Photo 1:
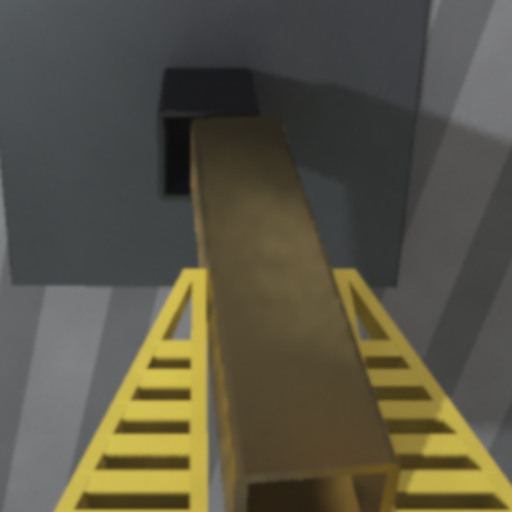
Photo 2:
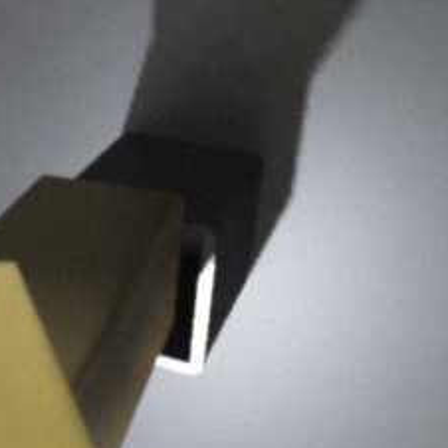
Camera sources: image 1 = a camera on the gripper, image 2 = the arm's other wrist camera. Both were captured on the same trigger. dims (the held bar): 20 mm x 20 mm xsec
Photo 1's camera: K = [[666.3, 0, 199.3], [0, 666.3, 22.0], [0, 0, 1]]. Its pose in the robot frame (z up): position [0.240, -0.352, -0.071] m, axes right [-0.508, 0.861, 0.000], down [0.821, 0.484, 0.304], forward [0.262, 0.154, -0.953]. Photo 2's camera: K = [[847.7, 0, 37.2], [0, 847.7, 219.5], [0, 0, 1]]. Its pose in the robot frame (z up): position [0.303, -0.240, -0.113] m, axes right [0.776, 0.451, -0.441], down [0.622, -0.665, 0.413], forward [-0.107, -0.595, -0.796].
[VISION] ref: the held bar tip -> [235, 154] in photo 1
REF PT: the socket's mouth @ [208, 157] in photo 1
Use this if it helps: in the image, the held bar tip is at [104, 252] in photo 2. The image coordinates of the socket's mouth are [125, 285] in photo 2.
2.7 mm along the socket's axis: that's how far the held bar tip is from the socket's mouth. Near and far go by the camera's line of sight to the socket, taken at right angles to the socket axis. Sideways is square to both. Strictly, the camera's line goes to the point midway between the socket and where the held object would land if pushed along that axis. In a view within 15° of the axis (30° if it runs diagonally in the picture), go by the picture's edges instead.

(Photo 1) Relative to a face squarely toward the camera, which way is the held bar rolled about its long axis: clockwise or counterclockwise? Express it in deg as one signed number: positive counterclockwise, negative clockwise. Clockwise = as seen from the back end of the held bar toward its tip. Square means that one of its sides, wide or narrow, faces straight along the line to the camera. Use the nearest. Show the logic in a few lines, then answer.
Across its tip, its midline runs from [191, 156] to [278, 152]
Square to the camera, that would run from [192, 163] to [278, 145]
So it's rolled about 11° clockwise
So: -11

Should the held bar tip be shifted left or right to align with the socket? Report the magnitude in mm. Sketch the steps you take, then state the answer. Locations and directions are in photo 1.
Tip at [235, 154], socket at [208, 157]
Gap along the axis ≈ 2.7 mm
Pushed straight in, it lands at [234, 148]
Its miss has a component of 26.9 px right
Scale that way ≈ 4.31 px/mm
Offset = 26.9 / 4.31 = 6.2 mm
So: 6.2 mm left

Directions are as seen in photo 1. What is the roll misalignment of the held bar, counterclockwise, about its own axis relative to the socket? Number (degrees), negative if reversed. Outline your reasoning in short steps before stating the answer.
Across its tip, its midline runs from [191, 156] to [278, 152]
Matched to the socket, that would run from [191, 156] to [278, 153]
So it's rolled about 0°
So: 0

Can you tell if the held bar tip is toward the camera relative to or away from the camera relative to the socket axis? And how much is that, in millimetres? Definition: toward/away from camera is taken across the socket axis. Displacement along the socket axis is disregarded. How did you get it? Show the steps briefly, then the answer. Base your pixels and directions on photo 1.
Photo 1: tip at [235, 154], socket at [208, 157]
Photo 2: tip at [104, 252], socket at [125, 285]
Let g be the gap along the axis, d the offset away from photo 1's camera, and s the offset to the right in photo 1
s ≈ 6.2 mm
In photo 1 it looks -0.5 mm out along the axis: 0.49 g + 0.87 d - 0.04 s = -0.5
In photo 2 it looks -1.8 mm out along the axis: 0.6 g - 0.43 d - 0.68 s = -1.8
Solving: g = 2.7 mm, d = -1.8 mm
So: 1.8 mm toward

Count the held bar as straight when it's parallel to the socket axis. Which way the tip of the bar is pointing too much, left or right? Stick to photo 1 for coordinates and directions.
It points too much to the left.

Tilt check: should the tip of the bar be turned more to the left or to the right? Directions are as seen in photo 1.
right

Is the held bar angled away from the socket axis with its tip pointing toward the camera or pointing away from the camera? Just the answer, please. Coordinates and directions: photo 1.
toward

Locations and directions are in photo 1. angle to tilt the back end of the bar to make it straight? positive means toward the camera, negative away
+7°
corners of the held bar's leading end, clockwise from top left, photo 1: [191, 118], [281, 115], [276, 188], [191, 192]
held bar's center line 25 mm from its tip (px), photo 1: [251, 231]
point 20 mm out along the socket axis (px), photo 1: [209, 206]
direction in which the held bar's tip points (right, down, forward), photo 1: [-0.08, -0.41, 0.91]
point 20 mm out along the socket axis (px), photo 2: [66, 364]
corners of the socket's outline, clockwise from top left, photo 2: [59, 205], [204, 236], [191, 365], [58, 328]
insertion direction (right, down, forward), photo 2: [0.44, -0.41, 0.80]
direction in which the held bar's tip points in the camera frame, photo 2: [0.33, -0.36, 0.87]
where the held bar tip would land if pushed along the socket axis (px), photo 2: [112, 244]

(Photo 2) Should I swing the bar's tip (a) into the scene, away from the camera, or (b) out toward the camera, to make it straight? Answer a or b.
b
